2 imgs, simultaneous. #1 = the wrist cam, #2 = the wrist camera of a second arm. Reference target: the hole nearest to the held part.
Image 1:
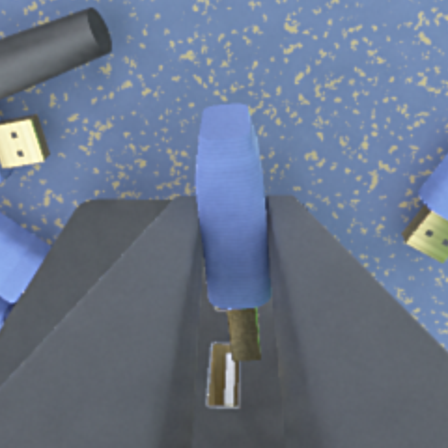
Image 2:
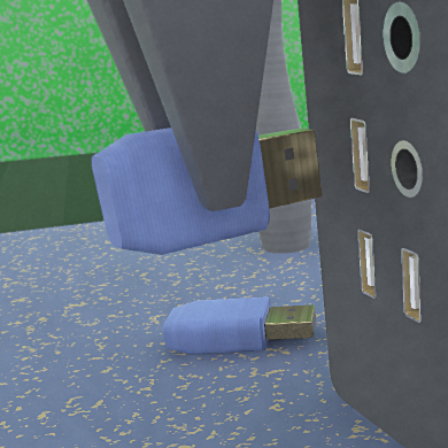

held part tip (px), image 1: (245, 332)
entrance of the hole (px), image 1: (224, 373)
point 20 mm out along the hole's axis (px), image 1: (221, 271)
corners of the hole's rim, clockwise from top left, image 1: (212, 343), (239, 344), (237, 407), (207, 405)
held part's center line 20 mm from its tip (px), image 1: (235, 224)
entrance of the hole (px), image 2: (360, 155)
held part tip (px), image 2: (312, 162)
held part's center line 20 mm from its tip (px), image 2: (209, 182)
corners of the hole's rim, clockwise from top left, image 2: (351, 119), (364, 122), (368, 191), (355, 186)
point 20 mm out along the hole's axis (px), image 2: (257, 172)
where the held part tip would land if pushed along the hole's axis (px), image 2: (350, 156)
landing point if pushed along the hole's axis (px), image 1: (246, 370)

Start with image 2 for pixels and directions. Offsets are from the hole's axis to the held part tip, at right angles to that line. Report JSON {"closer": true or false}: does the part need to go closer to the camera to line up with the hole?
{"closer": true}

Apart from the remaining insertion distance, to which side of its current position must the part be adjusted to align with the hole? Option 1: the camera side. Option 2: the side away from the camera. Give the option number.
1

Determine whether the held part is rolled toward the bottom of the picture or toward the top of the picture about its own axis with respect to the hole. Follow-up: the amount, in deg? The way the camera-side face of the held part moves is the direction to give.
2.0° up

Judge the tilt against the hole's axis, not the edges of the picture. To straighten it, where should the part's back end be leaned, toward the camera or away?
It should be leaned away from the camera.

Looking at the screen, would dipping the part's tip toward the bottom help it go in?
Yes

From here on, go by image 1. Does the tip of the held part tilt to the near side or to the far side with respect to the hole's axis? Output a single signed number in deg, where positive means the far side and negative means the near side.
-1.0
